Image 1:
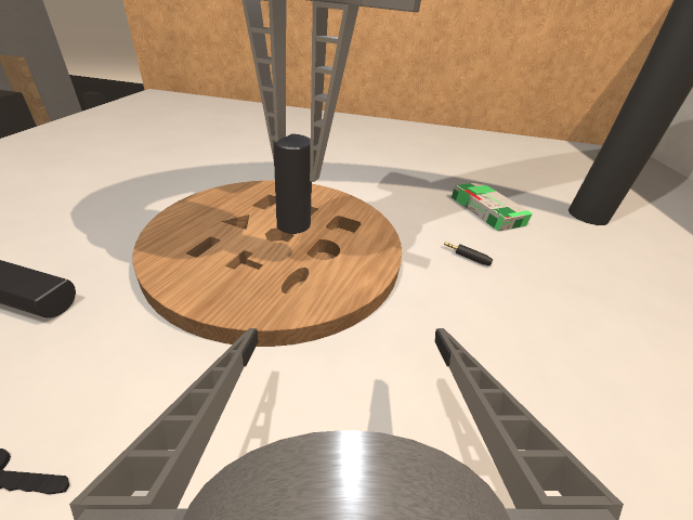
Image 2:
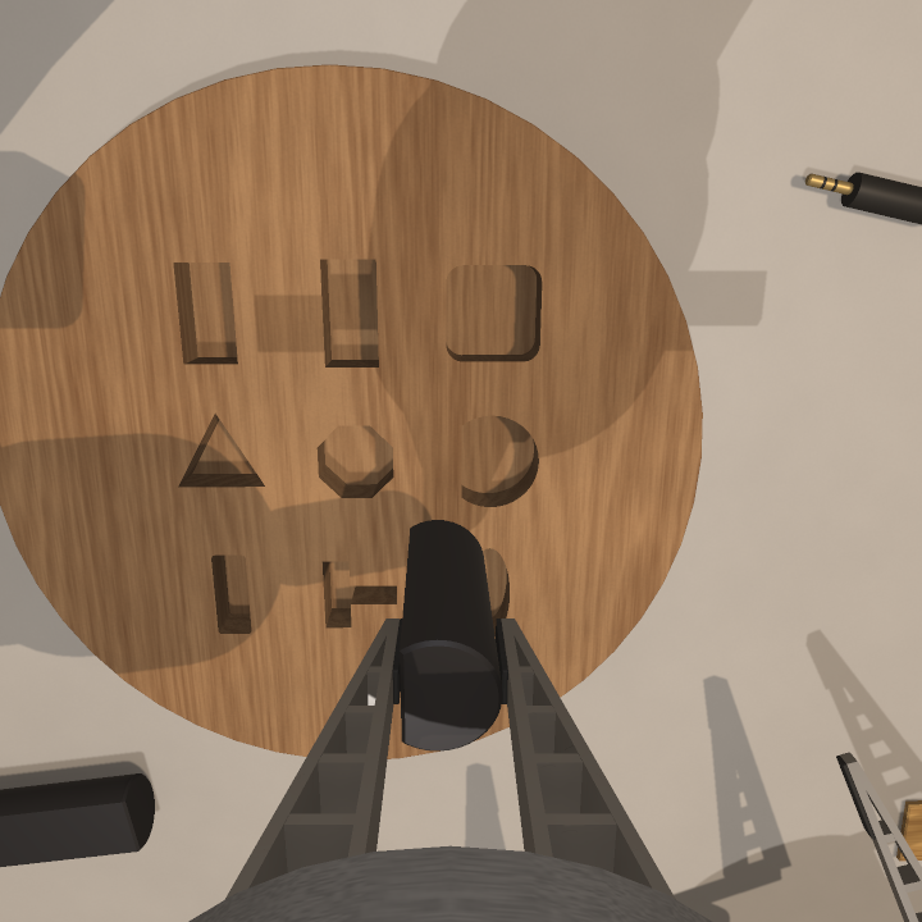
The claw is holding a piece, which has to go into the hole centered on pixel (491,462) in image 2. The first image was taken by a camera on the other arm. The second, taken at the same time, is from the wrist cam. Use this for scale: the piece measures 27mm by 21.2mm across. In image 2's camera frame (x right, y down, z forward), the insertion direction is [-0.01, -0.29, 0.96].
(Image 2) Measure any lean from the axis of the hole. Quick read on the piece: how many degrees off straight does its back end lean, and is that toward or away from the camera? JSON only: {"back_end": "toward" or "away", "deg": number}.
{"back_end": "away", "deg": 1.5}

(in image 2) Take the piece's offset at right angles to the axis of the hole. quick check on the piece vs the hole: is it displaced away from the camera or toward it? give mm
away from the camera, 19.7 mm

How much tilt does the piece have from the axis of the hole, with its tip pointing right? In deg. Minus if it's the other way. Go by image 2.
-0.5

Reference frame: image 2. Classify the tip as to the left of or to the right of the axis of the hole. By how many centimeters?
1.84 cm left

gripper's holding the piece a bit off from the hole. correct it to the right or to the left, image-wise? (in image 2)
to the right
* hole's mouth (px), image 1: [322, 249]
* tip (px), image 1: [293, 224]
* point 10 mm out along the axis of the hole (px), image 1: [323, 239]
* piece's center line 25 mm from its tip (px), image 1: [292, 195]
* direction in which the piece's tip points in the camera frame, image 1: [-0.09, 0.78, 0.62]
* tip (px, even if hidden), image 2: [437, 561]
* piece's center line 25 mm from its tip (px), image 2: [437, 604]
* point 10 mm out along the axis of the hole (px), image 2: [493, 471]
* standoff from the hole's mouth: 3.03 cm
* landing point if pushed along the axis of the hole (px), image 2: [438, 524]
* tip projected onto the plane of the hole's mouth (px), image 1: [293, 255]

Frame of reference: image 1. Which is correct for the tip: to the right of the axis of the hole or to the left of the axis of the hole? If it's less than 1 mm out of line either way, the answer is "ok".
left

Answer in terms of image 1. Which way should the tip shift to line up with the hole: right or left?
right

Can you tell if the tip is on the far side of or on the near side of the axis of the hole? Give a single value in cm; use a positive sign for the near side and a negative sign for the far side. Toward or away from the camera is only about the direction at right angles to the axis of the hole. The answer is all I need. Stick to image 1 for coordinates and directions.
1.10

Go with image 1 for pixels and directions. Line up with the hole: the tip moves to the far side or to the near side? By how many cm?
1.10 cm to the far side
